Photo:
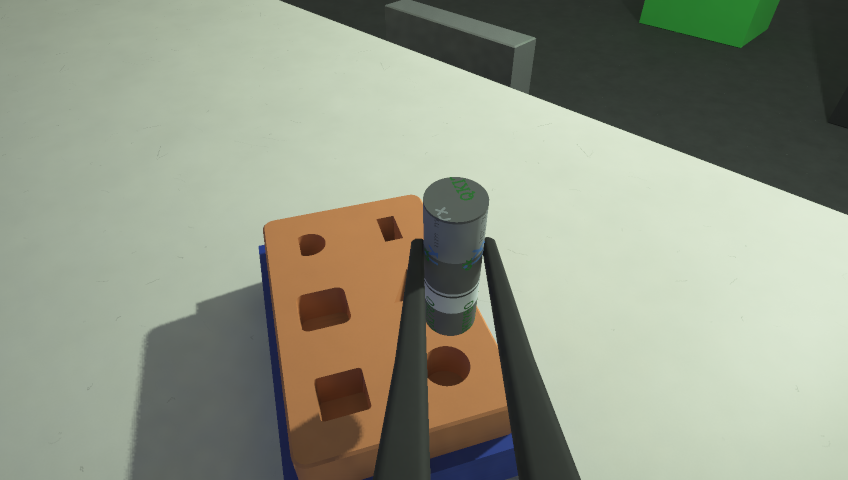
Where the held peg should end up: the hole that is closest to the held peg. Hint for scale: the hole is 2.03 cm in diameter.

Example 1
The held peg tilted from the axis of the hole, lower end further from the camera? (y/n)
yes
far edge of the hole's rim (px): (447,346)
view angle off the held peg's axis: 34 degrees
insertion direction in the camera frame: [0.01, 0.76, 0.65]
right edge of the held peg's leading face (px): (475,315)
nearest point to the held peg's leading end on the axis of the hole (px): (448,313)
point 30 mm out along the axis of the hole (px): (448,319)
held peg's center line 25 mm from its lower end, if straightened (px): (451,266)
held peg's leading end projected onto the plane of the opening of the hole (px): (447,365)
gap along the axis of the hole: 33.4 mm
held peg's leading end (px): (449,313)
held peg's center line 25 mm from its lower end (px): (451,272)
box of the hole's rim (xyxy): [422, 346, 470, 386]
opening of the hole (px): (446,365)

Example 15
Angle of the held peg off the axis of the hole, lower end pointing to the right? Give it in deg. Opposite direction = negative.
0

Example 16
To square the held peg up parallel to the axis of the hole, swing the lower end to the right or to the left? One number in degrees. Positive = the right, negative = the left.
0
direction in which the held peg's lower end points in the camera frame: [0.01, 0.68, 0.74]
